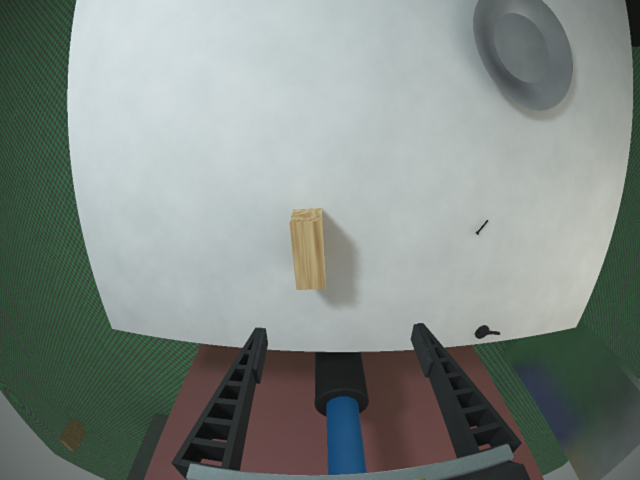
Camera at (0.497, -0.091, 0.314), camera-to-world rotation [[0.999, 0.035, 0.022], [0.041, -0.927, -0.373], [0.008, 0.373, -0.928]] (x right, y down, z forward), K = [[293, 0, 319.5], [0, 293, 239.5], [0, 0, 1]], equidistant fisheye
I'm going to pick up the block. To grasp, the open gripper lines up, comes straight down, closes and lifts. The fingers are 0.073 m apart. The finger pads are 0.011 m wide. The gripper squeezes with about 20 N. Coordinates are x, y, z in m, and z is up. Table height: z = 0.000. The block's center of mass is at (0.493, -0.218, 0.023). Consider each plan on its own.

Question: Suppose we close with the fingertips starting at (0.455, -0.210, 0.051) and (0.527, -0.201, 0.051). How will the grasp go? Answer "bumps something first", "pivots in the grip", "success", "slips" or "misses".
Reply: misses

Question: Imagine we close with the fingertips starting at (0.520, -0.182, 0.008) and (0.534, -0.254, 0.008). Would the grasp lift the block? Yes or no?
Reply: No

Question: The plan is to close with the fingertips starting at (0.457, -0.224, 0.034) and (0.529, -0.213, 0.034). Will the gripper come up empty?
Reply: No

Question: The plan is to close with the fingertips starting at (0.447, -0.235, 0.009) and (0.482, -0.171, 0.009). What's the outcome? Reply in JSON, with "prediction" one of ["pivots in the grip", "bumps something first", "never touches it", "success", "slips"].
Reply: {"prediction": "slips"}

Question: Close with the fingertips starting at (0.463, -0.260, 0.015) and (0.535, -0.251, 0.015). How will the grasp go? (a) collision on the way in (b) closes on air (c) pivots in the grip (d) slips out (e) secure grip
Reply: e

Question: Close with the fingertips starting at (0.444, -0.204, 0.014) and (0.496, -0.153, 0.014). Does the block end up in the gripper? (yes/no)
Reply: no

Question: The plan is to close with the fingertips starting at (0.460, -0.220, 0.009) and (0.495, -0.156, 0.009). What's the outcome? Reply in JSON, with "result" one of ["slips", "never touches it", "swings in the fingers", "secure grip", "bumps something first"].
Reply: {"result": "slips"}

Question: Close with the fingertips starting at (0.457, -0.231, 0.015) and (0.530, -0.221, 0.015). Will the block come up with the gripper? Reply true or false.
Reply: true

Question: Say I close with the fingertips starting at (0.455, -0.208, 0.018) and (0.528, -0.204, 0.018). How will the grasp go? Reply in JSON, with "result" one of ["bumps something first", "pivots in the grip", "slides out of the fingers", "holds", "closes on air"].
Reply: {"result": "holds"}

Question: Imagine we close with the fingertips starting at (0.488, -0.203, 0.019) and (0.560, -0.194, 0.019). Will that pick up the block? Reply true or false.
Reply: false

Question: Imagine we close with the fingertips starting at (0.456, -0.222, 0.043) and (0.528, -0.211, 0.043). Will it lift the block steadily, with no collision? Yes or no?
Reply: Yes
